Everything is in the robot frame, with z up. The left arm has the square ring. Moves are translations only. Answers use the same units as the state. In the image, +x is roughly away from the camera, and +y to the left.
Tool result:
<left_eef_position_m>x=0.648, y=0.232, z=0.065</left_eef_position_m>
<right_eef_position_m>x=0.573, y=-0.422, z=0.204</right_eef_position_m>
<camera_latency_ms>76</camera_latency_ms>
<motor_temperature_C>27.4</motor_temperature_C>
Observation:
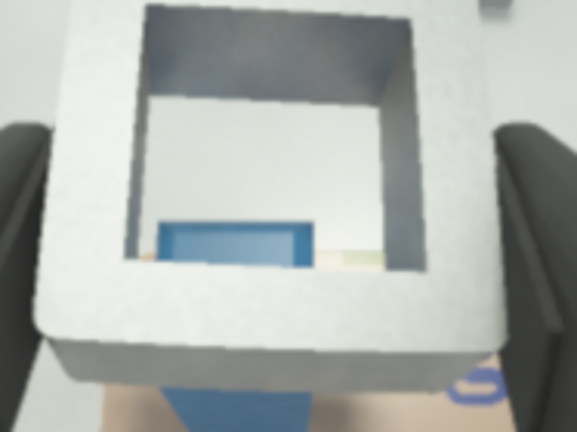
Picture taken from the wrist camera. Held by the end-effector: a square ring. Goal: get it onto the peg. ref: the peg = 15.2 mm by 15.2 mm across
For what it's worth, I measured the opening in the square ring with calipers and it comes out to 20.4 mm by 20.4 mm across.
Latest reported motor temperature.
27.4 C
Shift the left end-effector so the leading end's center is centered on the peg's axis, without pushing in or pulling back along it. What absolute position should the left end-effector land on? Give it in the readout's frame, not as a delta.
x=0.644, y=0.236, z=0.065
